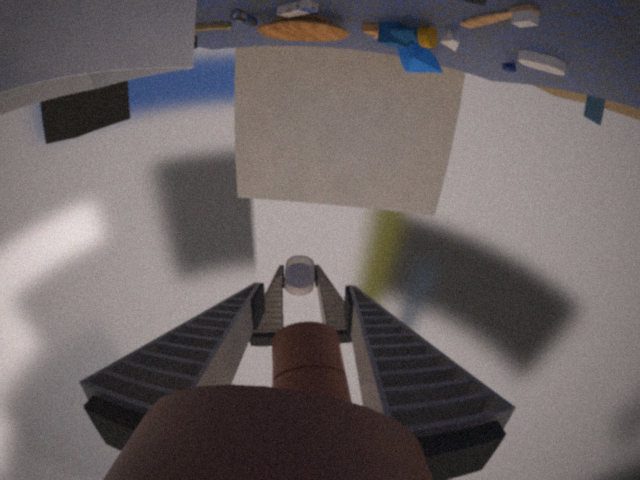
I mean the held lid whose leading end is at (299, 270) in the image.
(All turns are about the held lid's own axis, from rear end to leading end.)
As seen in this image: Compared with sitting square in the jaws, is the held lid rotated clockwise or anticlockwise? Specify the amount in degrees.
6 degrees clockwise
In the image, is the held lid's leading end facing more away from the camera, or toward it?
Toward
